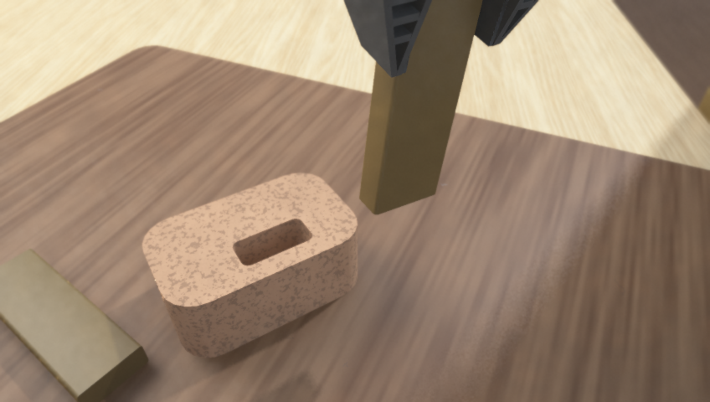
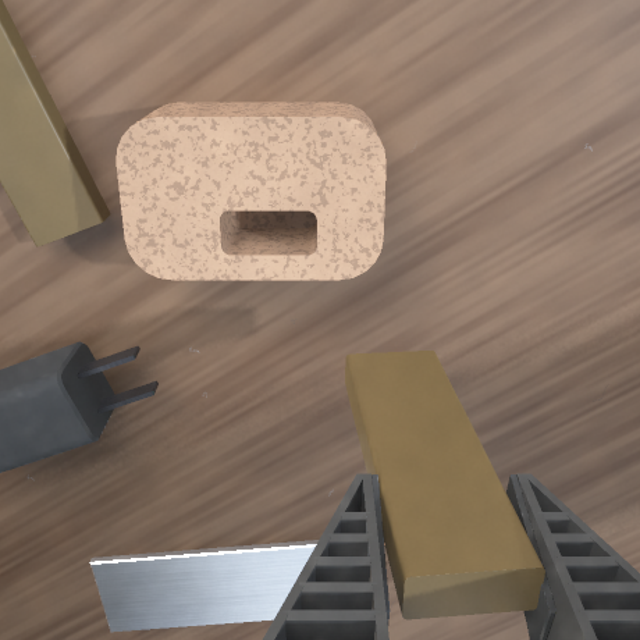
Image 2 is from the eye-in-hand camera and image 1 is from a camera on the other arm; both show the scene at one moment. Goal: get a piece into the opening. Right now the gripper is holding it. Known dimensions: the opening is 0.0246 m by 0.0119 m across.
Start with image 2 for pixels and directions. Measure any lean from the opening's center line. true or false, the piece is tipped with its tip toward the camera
true
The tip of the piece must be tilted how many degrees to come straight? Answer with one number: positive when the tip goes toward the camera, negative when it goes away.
-2°
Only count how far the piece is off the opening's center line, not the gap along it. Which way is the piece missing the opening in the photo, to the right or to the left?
It's missing it to the right.
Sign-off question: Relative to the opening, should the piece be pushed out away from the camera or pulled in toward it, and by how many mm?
In toward the camera, 26.6 mm
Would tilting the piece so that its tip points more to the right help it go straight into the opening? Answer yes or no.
yes
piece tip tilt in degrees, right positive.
-5
